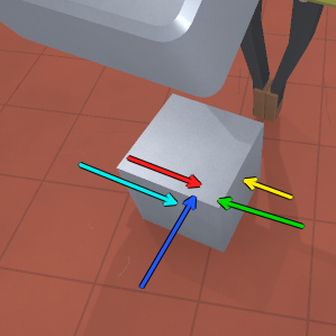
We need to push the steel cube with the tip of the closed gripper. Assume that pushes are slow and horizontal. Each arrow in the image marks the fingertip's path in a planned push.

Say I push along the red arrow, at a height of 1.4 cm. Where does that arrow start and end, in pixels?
From [129, 157] to [198, 184]

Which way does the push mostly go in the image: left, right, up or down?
right

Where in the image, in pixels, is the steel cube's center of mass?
[198, 174]

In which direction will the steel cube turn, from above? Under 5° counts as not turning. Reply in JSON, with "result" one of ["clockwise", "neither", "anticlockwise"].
{"result": "neither"}
